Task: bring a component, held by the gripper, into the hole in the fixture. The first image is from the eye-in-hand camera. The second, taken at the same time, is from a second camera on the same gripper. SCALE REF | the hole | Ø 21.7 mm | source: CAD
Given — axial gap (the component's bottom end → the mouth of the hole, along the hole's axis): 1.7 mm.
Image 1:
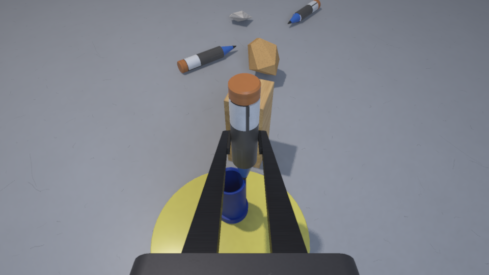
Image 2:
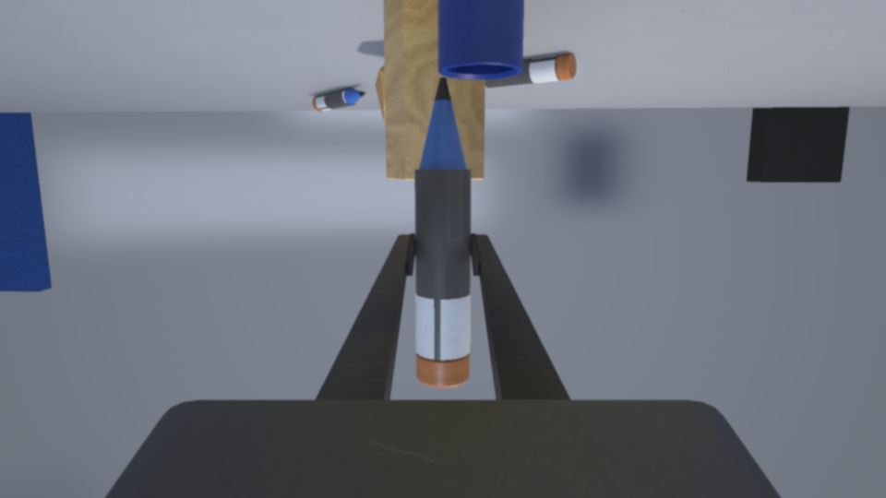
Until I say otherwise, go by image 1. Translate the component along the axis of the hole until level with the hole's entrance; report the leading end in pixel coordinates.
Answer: [244, 180]
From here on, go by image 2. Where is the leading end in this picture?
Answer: [442, 77]
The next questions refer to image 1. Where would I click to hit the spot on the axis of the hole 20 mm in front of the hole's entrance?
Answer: [229, 166]
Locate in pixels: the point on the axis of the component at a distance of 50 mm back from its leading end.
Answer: [244, 140]
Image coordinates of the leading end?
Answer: [244, 179]
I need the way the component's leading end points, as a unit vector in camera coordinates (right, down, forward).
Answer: [0.00, 0.65, 0.76]
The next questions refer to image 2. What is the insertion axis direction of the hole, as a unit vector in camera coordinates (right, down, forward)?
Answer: [0.00, -0.99, -0.15]
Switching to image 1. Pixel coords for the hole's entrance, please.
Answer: [230, 180]
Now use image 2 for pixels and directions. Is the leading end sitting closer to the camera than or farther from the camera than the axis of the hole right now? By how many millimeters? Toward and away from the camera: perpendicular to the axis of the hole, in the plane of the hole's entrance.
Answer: Closer, 0.9 mm
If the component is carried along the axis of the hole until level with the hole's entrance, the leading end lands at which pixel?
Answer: [442, 72]
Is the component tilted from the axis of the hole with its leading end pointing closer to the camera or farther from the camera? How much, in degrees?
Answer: 0 degrees
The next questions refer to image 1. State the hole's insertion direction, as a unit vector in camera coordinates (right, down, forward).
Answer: [0.00, 0.65, 0.76]
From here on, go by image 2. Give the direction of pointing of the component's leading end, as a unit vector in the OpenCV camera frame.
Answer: [0.00, -0.99, -0.15]
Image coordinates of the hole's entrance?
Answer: [480, 72]
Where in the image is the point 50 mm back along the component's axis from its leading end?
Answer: [442, 233]
